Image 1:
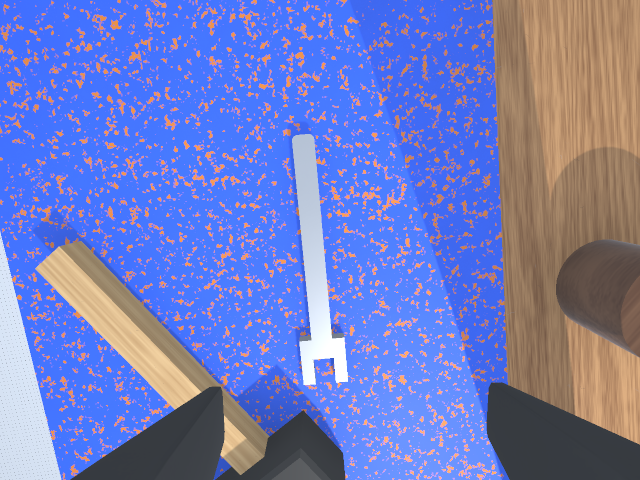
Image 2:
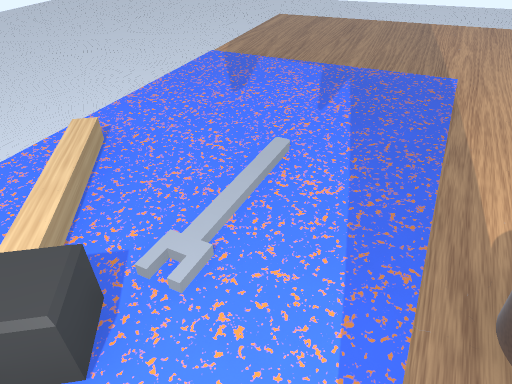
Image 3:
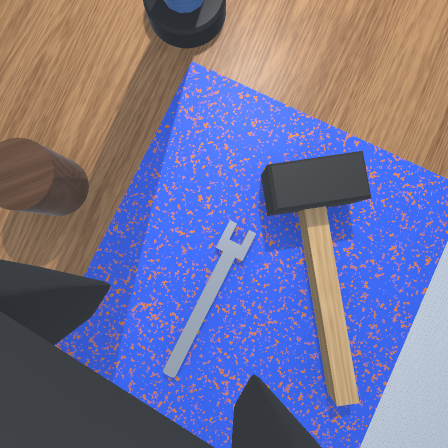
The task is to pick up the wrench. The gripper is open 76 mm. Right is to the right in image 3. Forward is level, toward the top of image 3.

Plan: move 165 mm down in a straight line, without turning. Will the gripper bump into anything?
Yes
